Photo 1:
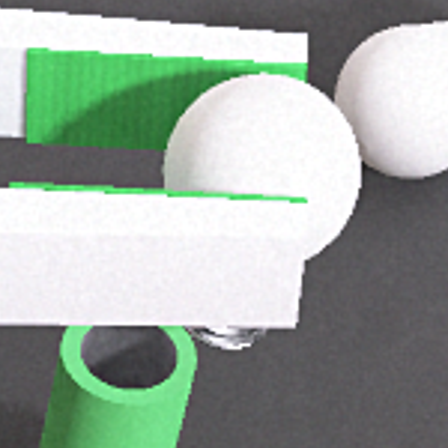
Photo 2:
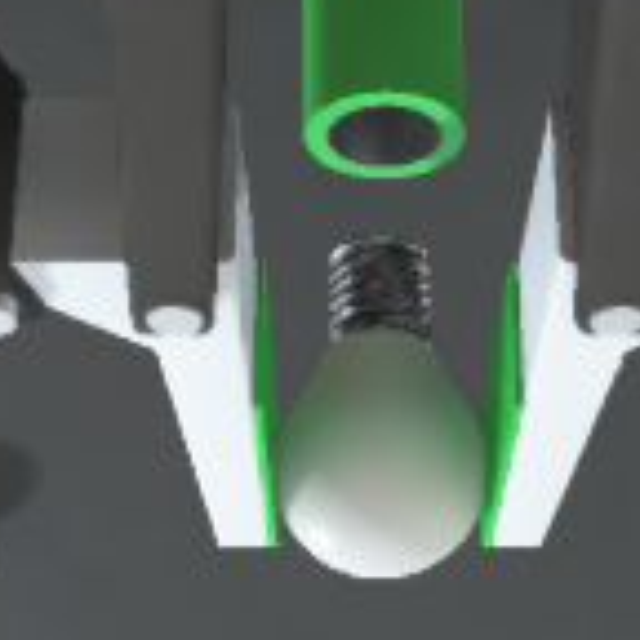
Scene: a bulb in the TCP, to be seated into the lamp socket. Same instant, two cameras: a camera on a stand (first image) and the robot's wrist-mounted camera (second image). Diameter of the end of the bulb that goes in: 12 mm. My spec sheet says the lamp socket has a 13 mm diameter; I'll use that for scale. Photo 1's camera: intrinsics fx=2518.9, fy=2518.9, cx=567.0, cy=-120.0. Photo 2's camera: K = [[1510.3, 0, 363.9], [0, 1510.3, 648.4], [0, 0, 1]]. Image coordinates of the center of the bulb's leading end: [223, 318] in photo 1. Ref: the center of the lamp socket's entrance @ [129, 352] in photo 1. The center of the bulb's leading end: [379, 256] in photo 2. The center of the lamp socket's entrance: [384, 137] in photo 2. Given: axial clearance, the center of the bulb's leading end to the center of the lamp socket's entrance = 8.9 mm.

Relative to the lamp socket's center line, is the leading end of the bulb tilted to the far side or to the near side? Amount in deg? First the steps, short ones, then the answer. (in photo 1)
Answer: If it were straight, the bulb would be seen about 45° from end-on
It's seen about 45° from end-on
Its rear end leans 45 - 45 = 0°
Answer: 0°
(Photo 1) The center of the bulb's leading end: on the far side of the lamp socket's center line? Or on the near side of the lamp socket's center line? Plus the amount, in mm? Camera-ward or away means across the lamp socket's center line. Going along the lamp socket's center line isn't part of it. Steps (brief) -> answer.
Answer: Photo 1: leading end at [223, 318], lamp socket at [129, 352]
Photo 2: leading end at [379, 256], lamp socket at [384, 137]
Let g be the gap along the axis, d the offset away from photo 1's camera, and s the offset to the right in photo 1
s ≈ 11.0 mm
In photo 1 it looks 6.7 mm out along the axis: 0.69 g + 0.73 d - 0.02 s = 6.7
In photo 2 it looks -0.8 mm across the axis (right is positive): 0.99 d - 0.17 s = -0.8
Solving: g = 8.9 mm, d = 1.1 mm
Answer: Far side, 1.1 mm
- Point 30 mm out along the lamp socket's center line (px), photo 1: [167, 190]
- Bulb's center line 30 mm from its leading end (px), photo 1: [267, 152]
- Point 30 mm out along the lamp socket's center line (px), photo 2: [386, 388]
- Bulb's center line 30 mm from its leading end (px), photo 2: [381, 498]
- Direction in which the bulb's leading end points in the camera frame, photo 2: [-0.01, -0.98, 0.21]
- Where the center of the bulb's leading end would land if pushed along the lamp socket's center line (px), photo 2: [378, 187]
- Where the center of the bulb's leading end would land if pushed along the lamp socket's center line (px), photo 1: [211, 365]
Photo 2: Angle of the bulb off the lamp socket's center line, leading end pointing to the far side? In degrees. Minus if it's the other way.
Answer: 0
